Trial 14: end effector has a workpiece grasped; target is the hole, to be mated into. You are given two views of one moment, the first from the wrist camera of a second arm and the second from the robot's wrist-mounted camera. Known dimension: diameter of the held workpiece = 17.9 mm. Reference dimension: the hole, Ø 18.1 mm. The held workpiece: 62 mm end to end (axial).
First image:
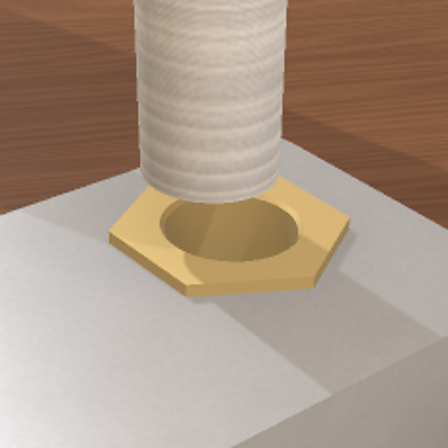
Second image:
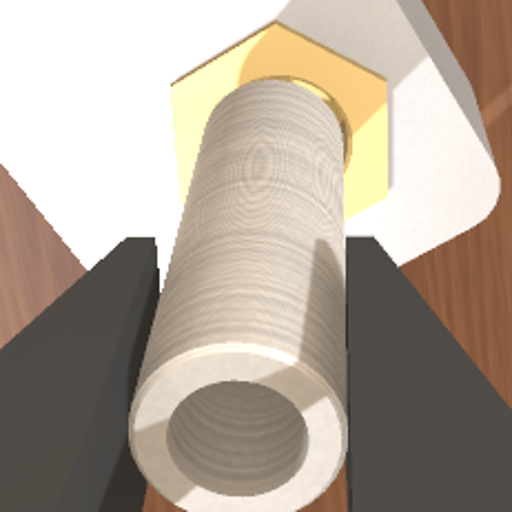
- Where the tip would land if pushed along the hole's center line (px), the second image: [275, 122]
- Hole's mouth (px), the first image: [231, 223]
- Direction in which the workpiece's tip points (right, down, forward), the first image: [-0.06, 0.73, 0.69]
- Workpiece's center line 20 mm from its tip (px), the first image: [210, 11]
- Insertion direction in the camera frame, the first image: [-0.06, 0.73, 0.69]
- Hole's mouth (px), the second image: [281, 143]
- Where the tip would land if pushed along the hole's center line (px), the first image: [210, 227]
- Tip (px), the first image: [210, 169]
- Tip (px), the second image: [272, 147]
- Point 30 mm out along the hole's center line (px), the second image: [270, 246]
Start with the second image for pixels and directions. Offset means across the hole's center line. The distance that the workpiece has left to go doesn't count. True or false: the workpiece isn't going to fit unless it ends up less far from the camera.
False
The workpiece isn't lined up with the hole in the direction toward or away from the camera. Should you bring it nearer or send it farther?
Farther
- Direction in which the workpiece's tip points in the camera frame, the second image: [0.00, -0.46, 0.89]
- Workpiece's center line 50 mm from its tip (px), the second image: [247, 361]
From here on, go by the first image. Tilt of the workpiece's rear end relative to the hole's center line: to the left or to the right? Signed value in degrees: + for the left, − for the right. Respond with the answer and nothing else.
0
